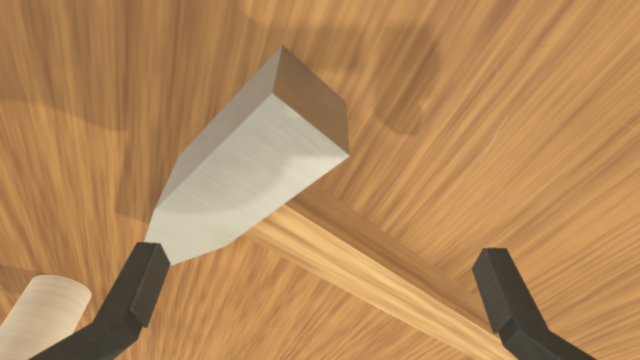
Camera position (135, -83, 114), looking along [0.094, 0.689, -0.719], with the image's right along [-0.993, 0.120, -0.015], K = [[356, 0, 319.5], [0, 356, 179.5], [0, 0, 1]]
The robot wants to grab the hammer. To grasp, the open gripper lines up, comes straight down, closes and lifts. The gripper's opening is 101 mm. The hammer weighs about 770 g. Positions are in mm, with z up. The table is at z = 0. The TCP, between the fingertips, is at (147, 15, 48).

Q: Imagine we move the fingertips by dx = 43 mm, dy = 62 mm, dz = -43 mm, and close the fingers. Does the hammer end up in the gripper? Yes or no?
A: No

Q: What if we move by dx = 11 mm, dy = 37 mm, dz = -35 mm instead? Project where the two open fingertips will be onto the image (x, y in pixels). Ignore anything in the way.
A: (200, 238) and (414, 241)

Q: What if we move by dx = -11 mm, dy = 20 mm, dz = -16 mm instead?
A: (225, 246) and (483, 251)

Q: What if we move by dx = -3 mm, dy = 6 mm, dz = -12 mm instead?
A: (191, 235) and (470, 239)

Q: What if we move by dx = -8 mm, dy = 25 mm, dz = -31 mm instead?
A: (231, 224) and (463, 228)

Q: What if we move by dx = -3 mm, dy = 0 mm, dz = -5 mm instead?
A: (181, 239) and (482, 244)
